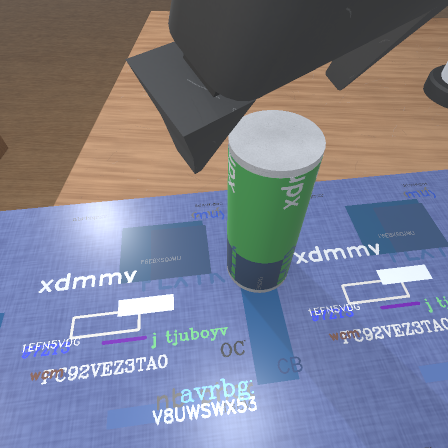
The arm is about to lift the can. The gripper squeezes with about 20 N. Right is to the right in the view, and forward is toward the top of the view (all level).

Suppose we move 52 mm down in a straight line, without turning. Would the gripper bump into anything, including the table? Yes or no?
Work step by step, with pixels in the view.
Path of the gripper's tip: [270, 116] to [261, 184]
Height above the table: 143 mm to 92 mm
Nothing is in the way.
Answer: No
